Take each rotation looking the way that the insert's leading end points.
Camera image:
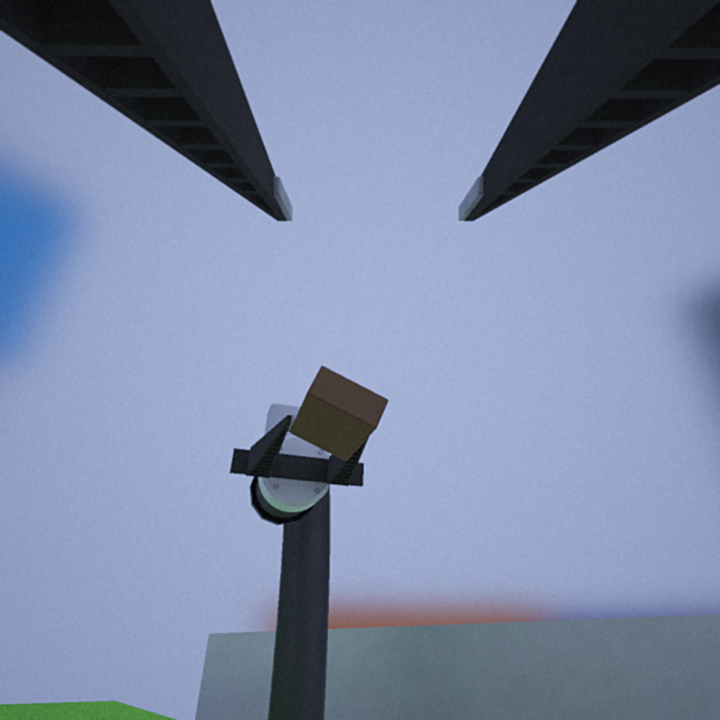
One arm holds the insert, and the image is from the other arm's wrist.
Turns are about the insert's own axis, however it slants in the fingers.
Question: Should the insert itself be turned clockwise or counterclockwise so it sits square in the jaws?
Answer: Clockwise

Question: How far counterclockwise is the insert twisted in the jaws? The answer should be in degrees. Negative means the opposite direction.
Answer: 21
